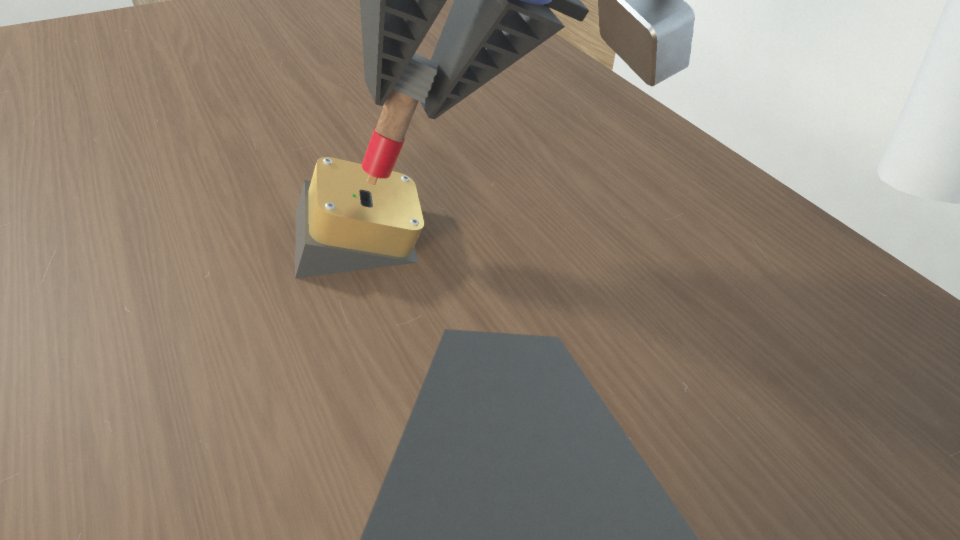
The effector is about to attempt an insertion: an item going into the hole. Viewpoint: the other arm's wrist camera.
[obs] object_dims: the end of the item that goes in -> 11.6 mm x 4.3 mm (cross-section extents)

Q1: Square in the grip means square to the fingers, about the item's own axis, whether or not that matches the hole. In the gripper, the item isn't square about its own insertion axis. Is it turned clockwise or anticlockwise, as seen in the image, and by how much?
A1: clockwise, 29.8°
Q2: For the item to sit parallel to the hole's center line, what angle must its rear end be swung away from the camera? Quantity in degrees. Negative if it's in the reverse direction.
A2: -12.3
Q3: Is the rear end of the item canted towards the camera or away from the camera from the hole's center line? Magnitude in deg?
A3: Away, 12.3°
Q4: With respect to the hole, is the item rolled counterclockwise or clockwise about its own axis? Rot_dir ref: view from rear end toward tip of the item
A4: Clockwise
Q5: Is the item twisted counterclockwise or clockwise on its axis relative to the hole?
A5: Clockwise
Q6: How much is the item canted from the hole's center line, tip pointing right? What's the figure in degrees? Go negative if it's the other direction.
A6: -1.2
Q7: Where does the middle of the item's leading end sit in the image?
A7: (372, 180)
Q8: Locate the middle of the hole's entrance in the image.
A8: (366, 198)
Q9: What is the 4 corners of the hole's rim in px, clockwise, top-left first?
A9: (360, 189), (370, 191), (372, 207), (361, 205)
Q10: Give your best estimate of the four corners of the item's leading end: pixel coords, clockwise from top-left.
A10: (369, 174), (377, 178), (374, 185), (366, 182)
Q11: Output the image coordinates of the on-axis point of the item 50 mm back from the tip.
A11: (410, 79)
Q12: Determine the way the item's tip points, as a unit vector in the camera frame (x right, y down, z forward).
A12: [-0.41, 0.82, 0.40]
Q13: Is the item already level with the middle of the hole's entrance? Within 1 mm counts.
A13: No
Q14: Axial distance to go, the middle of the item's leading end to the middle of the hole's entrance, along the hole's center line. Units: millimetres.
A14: 11 mm
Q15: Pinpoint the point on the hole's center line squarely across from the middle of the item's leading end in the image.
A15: (372, 180)
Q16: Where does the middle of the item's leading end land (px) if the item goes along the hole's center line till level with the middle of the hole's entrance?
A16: (365, 198)
